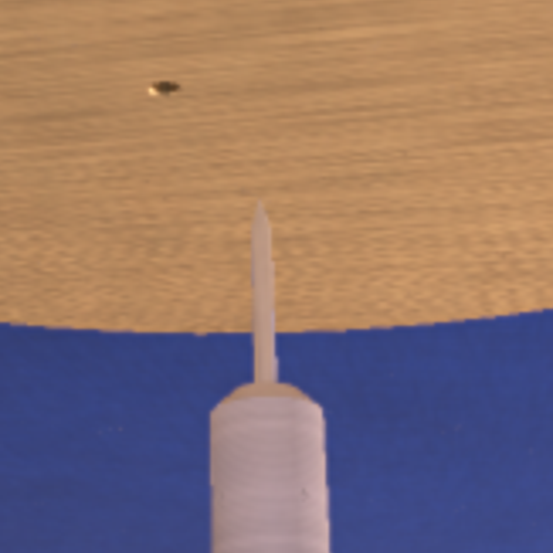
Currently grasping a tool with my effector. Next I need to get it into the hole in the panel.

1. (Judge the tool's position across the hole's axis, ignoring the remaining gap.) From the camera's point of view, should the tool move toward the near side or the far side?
Toward the near side.
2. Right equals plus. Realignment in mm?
-9 mm
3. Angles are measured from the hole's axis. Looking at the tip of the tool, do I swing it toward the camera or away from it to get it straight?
Toward
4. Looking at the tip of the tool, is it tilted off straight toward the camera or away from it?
Away
